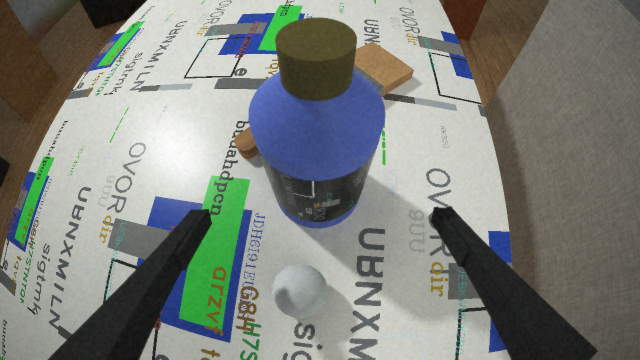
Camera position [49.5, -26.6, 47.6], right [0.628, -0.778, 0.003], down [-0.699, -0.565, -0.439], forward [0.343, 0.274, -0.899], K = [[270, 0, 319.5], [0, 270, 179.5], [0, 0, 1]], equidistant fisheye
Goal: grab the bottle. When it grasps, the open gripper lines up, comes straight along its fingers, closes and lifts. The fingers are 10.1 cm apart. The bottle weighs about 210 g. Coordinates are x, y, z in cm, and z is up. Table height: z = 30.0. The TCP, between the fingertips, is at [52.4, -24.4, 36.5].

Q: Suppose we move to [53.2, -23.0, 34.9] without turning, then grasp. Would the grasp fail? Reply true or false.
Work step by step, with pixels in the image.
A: Open fingertips: [215, 198] and [405, 197]
Their height above the table: 4.9 cm
Way in: clear.
The fingers overlap it by 0.6 cm from their tips.
They only catch its edge, so the first finger pushes it aside.
Answer: true
